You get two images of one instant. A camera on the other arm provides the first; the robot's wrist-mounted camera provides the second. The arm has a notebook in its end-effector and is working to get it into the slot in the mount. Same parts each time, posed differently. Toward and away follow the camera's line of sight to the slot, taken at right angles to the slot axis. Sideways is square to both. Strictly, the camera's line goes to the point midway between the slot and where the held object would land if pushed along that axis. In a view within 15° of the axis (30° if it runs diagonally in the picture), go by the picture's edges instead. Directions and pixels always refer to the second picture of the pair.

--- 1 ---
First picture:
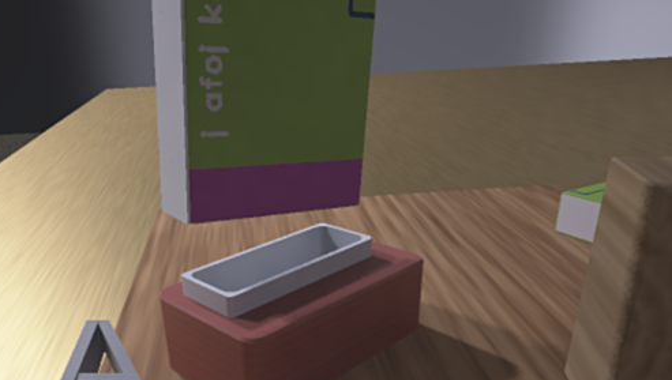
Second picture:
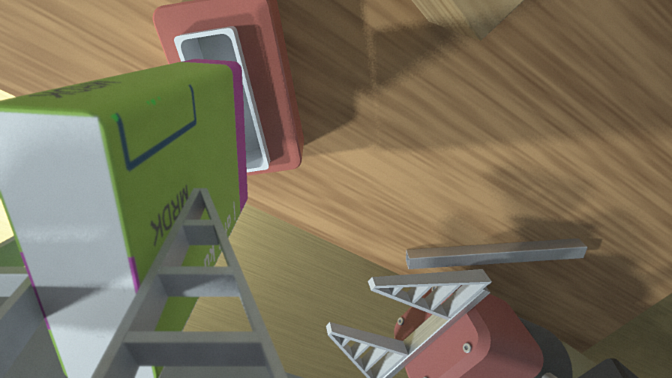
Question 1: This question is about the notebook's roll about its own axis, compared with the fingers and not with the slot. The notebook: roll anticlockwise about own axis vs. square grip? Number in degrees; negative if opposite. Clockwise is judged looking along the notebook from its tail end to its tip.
-3
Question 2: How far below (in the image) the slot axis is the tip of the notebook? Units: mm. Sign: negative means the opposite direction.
6.0
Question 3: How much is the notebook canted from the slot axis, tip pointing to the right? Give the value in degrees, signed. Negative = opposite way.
1
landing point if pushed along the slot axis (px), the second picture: [230, 122]
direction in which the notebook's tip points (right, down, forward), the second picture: [0.00, -0.42, 0.91]

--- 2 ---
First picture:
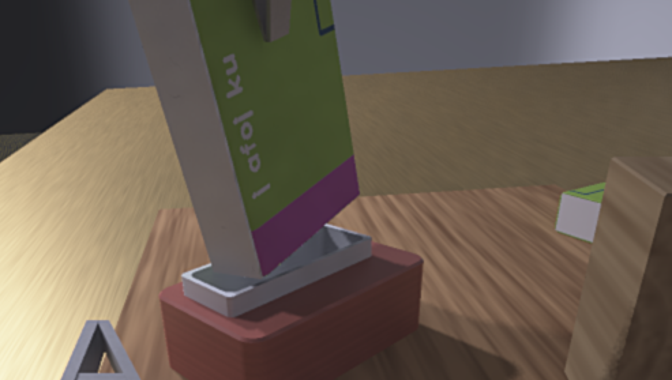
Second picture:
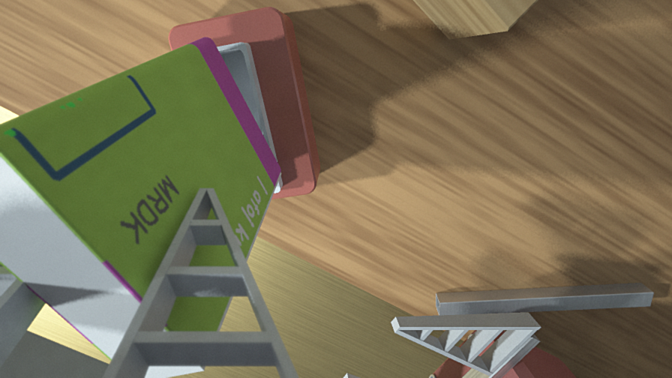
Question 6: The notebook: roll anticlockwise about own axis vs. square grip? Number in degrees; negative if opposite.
22
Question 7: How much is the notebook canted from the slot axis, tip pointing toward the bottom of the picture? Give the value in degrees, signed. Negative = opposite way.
-9
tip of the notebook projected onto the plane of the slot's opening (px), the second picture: [234, 116]
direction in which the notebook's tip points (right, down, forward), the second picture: [0.07, -0.53, 0.85]

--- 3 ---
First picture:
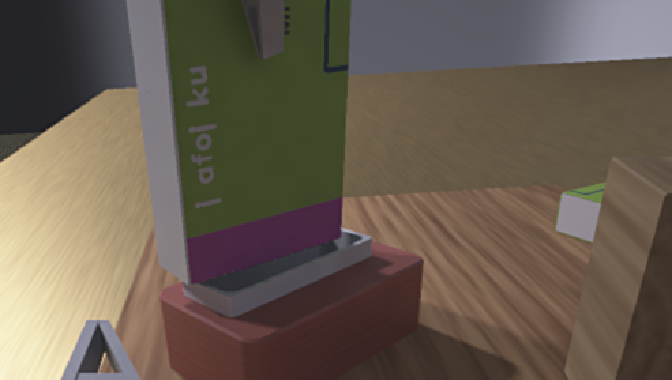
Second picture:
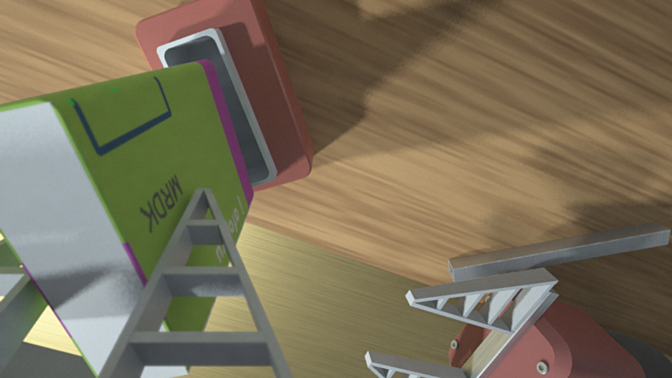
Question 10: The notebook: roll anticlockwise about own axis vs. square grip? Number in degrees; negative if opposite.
11
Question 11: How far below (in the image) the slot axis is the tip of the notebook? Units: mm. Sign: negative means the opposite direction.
7.8
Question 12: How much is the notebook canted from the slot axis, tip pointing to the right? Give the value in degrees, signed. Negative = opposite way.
-3
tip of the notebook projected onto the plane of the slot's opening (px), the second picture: [213, 137]
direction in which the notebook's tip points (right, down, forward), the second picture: [-0.05, -0.40, 0.91]

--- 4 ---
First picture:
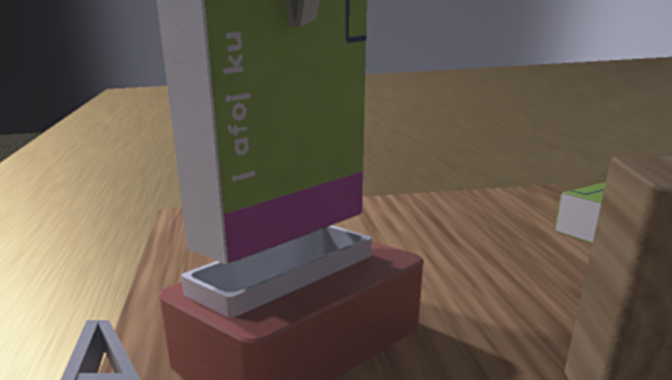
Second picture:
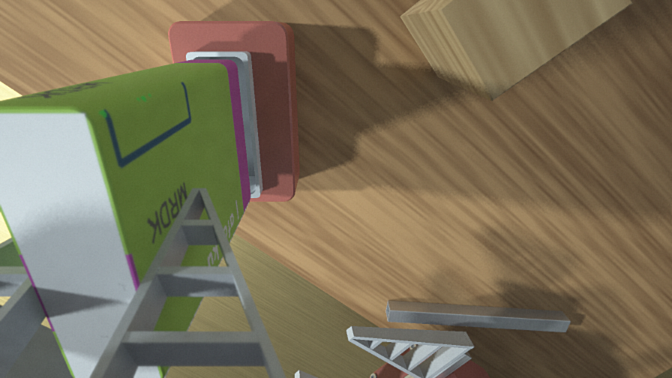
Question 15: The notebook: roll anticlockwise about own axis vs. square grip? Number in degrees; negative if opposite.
0
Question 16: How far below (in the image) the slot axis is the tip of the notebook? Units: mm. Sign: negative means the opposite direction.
0.0
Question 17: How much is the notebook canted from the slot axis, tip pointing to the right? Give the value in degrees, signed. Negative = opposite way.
0
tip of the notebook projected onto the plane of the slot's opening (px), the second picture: [226, 131]
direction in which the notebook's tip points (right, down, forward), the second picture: [0.00, -0.42, 0.91]

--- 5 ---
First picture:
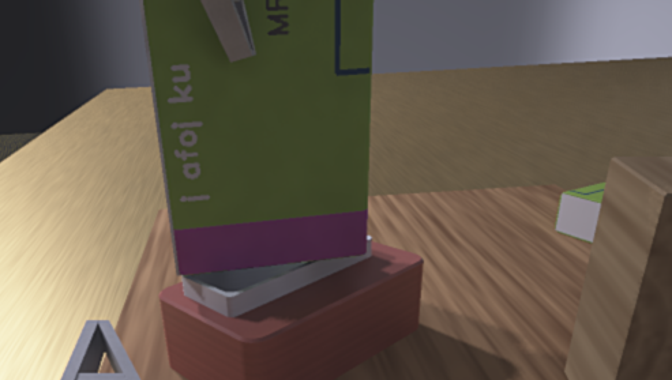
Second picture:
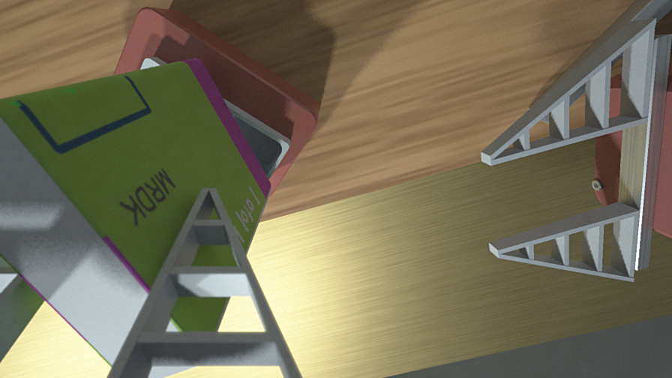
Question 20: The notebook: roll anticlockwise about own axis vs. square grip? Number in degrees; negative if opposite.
24
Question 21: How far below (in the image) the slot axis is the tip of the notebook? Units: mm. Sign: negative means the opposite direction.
3.2
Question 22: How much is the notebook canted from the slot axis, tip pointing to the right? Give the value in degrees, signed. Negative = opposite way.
0
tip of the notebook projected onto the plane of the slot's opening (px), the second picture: [219, 135]
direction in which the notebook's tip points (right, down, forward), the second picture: [0.00, -0.42, 0.91]

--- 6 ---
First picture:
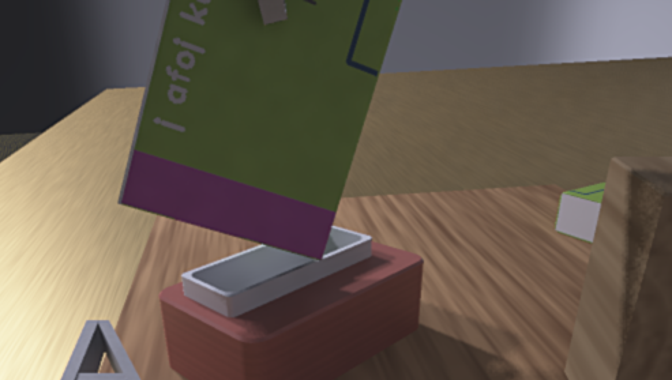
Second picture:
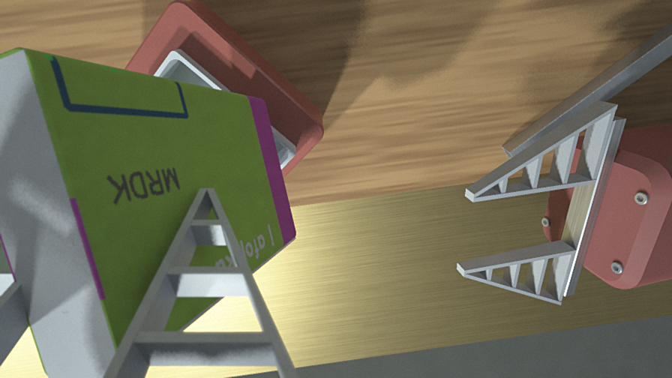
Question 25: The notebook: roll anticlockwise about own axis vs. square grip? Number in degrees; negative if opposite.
13
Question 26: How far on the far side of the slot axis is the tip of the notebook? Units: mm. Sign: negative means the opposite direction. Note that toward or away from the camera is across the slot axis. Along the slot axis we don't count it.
7.0
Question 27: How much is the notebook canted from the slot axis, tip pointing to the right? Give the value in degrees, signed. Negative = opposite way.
24
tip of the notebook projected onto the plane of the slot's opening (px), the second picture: [263, 160]
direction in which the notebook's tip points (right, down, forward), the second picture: [0.25, -0.16, 0.96]
